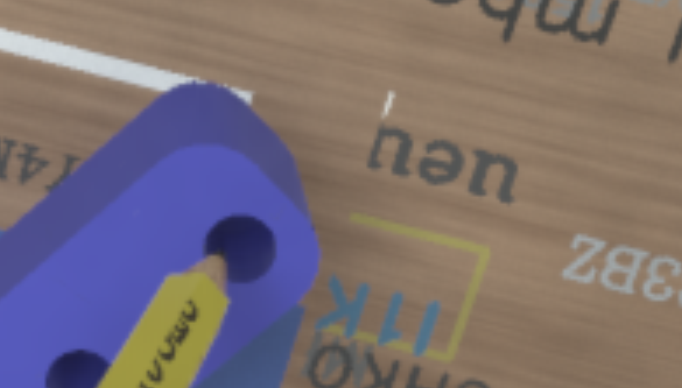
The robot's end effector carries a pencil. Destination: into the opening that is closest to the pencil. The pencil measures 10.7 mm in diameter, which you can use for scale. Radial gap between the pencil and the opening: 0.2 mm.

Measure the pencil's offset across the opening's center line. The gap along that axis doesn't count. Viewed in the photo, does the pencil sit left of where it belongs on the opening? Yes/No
Yes

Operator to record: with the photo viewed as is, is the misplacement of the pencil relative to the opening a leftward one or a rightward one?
Leftward

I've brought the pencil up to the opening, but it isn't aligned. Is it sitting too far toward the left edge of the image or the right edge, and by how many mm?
The left edge, 2.7 mm

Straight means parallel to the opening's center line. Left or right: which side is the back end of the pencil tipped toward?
Left

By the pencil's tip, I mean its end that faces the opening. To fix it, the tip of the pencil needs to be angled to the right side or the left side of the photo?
It needs to be angled to the left side.

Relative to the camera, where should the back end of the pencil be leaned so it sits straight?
Toward the camera

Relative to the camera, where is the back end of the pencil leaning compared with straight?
Away from the camera

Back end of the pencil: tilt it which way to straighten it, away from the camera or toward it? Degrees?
Toward the camera, 2°
